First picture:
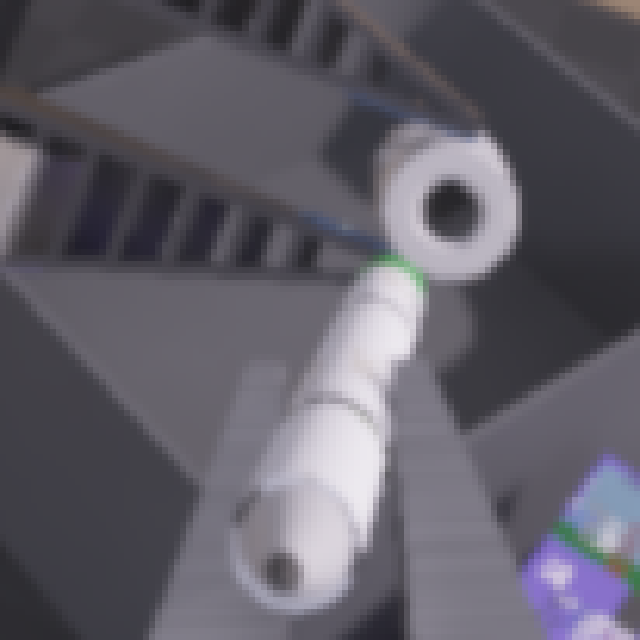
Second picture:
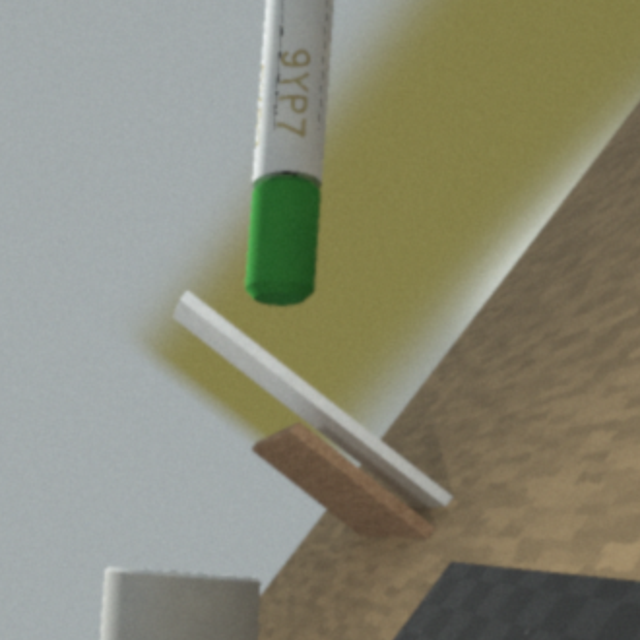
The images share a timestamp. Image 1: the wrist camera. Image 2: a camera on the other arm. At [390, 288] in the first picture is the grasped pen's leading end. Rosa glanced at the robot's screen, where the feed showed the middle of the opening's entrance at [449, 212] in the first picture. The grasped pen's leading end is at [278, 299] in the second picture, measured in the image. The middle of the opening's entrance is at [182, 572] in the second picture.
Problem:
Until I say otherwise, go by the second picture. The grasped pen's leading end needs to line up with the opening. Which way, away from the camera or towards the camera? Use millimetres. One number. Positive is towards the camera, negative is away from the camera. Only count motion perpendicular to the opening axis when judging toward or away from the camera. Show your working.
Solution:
Leading end at [278, 299], opening at [182, 572]
Gap along the axis ≈ 29.9 mm
Pushed straight in, it lands at [268, 578]
Its miss has a component of 0.2 px towards the camera
Scale that way ≈ 0.06 px/mm
Offset = 0.2 / 0.06 = 3.3 mm
Answer: -3.3
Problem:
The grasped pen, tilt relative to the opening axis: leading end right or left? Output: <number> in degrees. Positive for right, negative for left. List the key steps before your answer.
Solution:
Leading end at [278, 299]
30 mm back along its center line: [297, 39]
If it were straight, that would be at [288, 45]
The difference has a component of 8.3 px right
At about 9.07 px/mm, that's 8.3 / 9.07 = 0.9 mm
Its rear end leans asin(0.9 / 30) = 2° that way, so its leading end points left
Answer: -2
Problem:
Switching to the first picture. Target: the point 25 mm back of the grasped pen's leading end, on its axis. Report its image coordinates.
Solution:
[378, 317]
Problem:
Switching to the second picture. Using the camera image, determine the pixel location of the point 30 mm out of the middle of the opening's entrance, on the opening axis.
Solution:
[196, 307]
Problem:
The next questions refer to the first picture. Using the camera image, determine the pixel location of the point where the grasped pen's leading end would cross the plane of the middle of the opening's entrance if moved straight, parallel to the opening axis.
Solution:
[388, 261]
